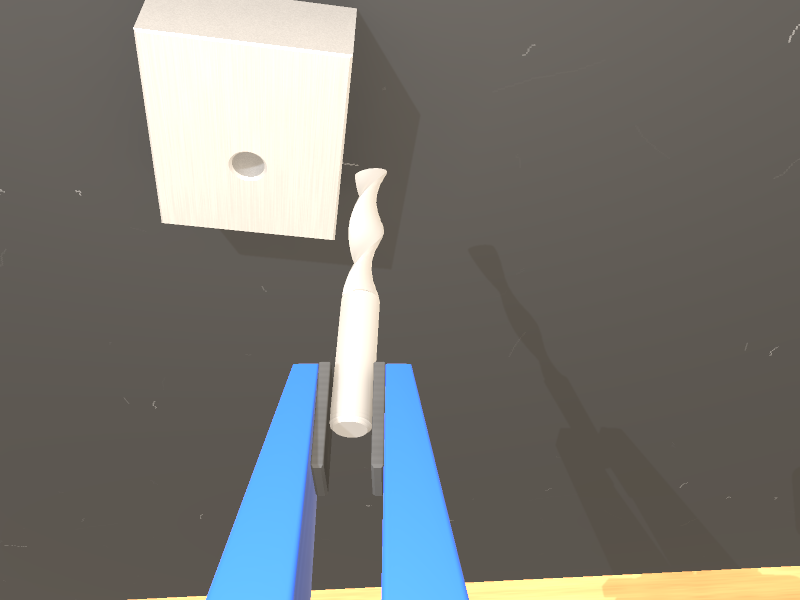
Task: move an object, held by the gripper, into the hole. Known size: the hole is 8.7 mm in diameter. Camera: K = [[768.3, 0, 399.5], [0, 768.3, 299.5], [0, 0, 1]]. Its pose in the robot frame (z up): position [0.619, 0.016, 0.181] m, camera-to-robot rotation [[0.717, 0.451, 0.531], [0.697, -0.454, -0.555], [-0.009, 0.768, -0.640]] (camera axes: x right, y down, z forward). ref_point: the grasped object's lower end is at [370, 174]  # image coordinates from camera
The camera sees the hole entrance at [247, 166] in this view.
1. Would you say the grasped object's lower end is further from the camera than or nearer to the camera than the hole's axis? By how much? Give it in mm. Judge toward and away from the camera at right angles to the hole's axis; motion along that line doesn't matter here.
Nearer, 20.2 mm
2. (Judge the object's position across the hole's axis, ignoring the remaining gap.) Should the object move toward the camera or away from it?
away
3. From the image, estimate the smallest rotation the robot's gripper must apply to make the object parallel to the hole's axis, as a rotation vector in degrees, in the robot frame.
[-3, -1, 0]
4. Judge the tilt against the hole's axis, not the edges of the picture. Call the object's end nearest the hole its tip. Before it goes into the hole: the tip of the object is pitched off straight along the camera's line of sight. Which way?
Toward the lens
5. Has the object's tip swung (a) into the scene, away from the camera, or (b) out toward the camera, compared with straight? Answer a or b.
b
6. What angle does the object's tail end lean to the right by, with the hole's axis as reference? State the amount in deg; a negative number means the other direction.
-1
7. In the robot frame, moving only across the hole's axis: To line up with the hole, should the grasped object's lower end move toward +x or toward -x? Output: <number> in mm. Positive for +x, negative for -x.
-14.9
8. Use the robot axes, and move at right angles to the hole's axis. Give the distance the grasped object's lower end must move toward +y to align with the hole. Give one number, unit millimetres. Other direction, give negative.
-33.8
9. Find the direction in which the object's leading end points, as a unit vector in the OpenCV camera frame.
[0.03, -0.80, 0.60]
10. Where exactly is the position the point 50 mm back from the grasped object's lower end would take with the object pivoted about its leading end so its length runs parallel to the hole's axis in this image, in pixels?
[362, 341]
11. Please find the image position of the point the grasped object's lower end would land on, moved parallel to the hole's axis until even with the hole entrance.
[373, 125]
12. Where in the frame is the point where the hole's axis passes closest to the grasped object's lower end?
[237, 215]
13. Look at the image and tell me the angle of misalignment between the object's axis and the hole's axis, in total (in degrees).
3°
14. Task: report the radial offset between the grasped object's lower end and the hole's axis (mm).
36.9 mm
